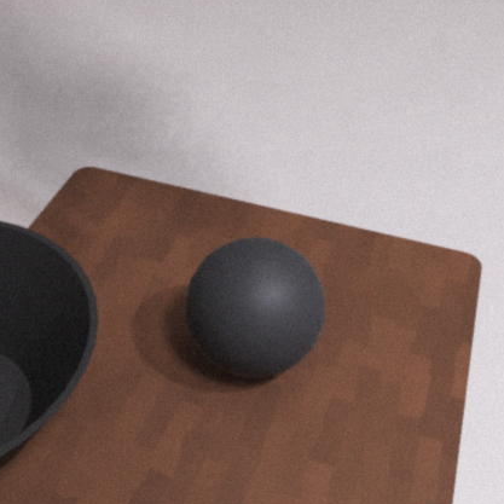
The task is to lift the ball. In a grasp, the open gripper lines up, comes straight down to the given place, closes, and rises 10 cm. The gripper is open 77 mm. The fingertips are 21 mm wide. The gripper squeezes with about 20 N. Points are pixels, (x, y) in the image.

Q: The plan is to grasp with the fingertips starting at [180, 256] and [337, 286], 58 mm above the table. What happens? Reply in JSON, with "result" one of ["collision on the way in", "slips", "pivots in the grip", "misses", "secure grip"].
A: {"result": "slips"}
